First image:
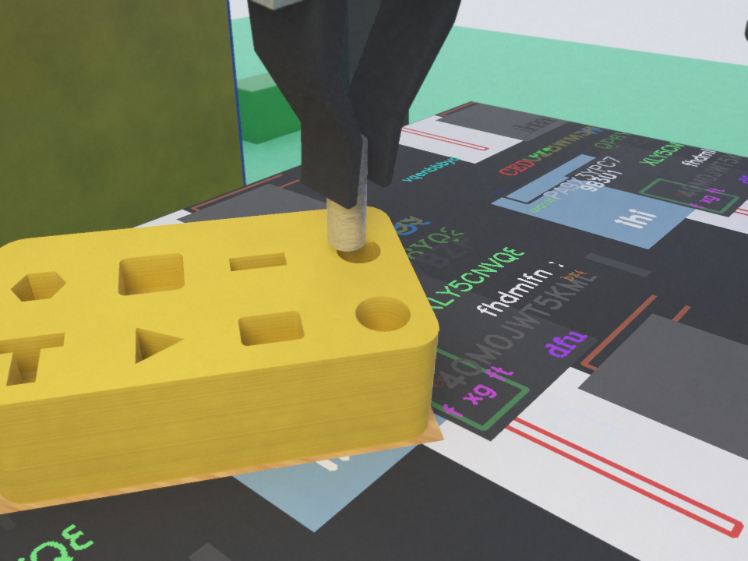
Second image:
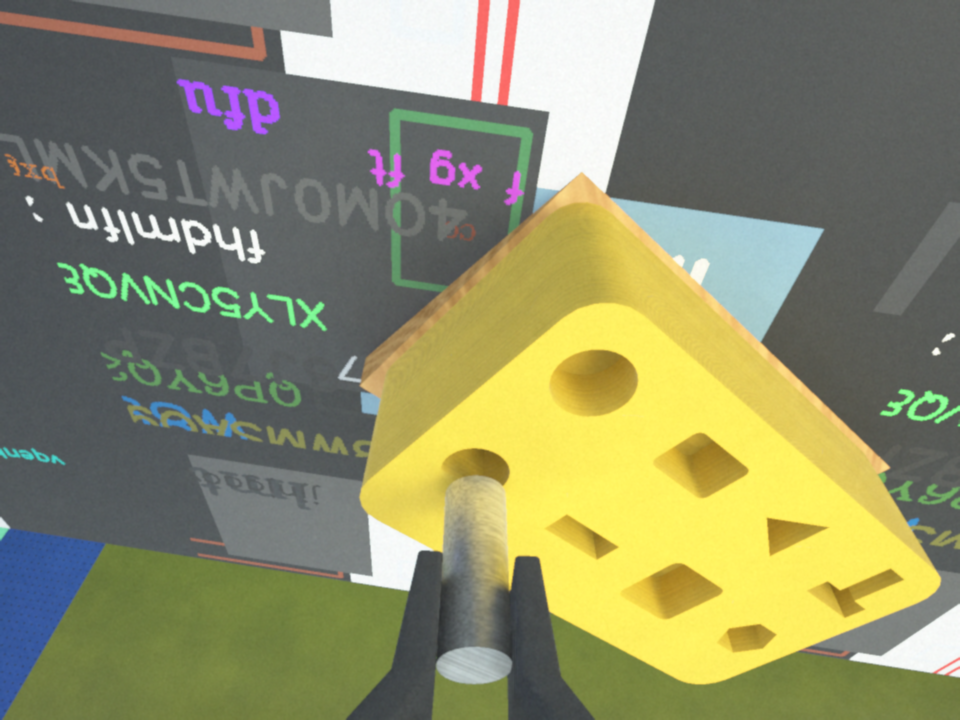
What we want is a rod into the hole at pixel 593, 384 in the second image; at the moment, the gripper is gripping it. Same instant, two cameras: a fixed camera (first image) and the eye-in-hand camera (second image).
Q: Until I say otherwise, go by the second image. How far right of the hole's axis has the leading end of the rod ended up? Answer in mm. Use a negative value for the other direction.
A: -25

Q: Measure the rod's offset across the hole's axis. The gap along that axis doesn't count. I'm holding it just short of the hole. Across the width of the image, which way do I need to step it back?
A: To the right.

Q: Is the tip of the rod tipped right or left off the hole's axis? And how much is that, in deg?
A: Left, 1.3°

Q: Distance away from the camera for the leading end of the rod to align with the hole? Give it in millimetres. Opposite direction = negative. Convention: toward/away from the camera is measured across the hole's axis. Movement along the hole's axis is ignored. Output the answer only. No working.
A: -29

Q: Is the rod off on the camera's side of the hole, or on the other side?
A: the other side
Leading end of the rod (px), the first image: [346, 239]
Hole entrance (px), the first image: [382, 313]
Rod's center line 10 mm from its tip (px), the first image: [346, 215]
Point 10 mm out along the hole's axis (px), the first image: [384, 287]
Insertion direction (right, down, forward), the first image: [-0.03, 0.80, 0.60]
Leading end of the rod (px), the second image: [475, 495]
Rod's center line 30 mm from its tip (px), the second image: [474, 623]
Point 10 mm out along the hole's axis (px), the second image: [599, 420]
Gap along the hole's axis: 2 mm
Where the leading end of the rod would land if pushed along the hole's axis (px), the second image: [475, 487]
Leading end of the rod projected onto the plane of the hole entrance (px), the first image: [346, 245]

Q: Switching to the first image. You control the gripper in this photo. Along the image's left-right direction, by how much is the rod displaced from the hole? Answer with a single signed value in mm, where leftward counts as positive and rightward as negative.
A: +12 mm

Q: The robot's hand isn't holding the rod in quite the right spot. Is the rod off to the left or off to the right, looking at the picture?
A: It's off to the left.
